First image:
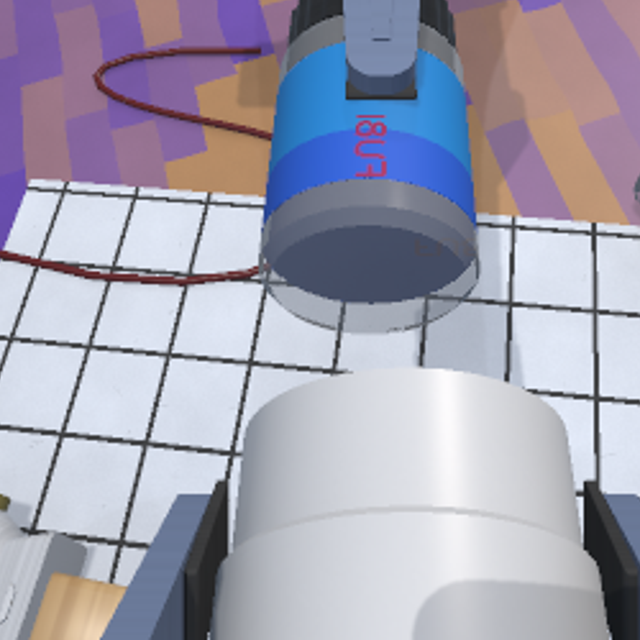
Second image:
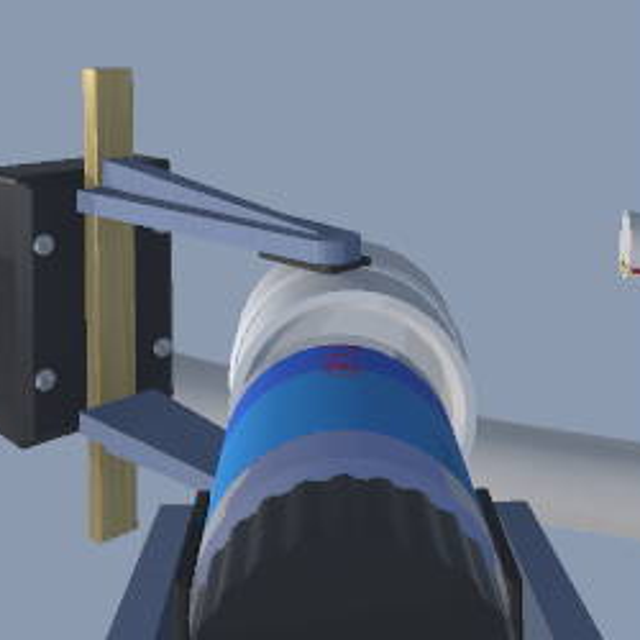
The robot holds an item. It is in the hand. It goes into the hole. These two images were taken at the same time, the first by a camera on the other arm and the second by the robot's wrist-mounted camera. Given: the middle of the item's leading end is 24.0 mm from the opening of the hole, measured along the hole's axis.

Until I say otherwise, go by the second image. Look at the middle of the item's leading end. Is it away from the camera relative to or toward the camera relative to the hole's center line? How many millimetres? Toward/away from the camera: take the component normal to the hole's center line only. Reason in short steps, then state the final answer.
The second image: leading end at [338, 442], hole at [352, 414]
The first image: leading end at [368, 283], hole at [405, 445]
Let g be the gap along the axis, d the offset away from the second image's camera, and s the offset to the right in the second image
s ≈ -2.8 mm
In the second image it looks 3.8 mm out along the axis: 0.38 g + 0.93 d + 0.02 s = 3.8
In the first image it looks 23.3 mm out along the axis: 0.92 g - 0.04 d - 0.39 s = 23.3
Solving: g = 23.9 mm, d = -5.6 mm
Final answer: Toward, 5.6 mm
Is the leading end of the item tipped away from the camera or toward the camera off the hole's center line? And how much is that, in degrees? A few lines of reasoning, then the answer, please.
Leading end at [338, 442]
30 mm back along its center line: [344, 546]
If it were straight, that would be at [344, 546]
The difference has a component of 0.0 px toward the camera
At about 8.03 px/mm, that's 0.0 / 8.03 = 0.0 mm
Its rear end leans asin(0.0 / 30) = 0° that way
Final answer: 0°
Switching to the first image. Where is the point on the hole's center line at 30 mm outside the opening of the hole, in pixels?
[402, 262]
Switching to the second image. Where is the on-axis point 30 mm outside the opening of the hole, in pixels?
[360, 495]
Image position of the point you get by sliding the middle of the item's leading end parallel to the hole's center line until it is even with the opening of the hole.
[334, 385]
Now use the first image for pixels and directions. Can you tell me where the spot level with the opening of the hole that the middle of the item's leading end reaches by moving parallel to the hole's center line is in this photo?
[366, 436]
